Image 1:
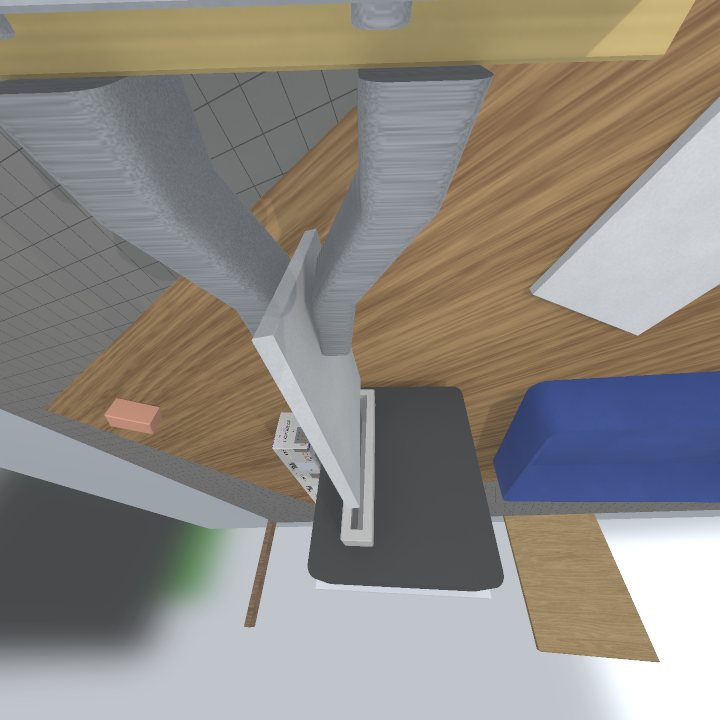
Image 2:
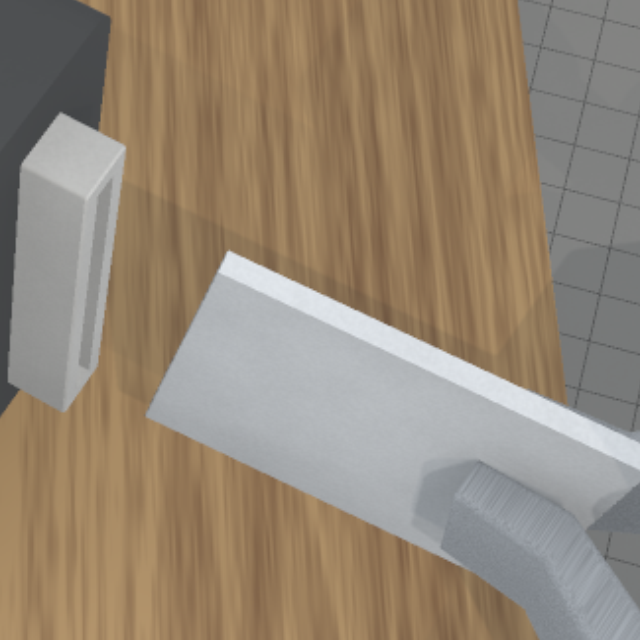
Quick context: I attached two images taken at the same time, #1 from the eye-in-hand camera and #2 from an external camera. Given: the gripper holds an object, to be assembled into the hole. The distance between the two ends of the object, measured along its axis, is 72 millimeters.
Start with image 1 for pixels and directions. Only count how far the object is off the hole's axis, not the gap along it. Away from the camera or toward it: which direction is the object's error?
Away from the camera.
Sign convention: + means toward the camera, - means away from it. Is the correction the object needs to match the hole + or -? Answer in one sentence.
The correction is +.
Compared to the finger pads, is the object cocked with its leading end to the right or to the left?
right
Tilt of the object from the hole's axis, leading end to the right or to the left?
right
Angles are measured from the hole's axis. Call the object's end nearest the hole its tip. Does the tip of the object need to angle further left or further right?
Further left
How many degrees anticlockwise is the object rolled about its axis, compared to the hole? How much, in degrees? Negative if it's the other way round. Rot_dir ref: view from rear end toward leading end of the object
4
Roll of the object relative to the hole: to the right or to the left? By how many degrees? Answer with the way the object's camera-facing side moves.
right, 4°
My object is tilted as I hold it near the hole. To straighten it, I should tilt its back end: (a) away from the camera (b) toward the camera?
b
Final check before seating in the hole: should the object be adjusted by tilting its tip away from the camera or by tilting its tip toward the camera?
It should be adjusted by tilting its tip 10° away from the camera.
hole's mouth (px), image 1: [360, 451]
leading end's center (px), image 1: [355, 430]
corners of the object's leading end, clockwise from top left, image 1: [352, 379], [360, 378], [359, 507], [347, 508]
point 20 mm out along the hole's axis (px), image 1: [356, 431]
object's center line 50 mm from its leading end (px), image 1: [319, 334]
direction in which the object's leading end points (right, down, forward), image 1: [0.21, 0.74, 0.64]
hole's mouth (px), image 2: [93, 289]
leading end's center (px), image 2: [182, 339]
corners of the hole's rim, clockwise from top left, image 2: [113, 174], [89, 370], [75, 389], [98, 196]
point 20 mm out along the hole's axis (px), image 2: [197, 345]
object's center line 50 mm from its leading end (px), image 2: [459, 469]
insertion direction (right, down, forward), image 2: [-0.84, -0.48, 0.26]
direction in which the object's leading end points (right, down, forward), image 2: [-0.90, -0.43, 0.08]
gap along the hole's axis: 17.0 mm
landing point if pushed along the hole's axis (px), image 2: [94, 292]
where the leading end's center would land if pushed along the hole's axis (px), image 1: [358, 447]
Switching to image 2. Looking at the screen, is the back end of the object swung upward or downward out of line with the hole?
upward
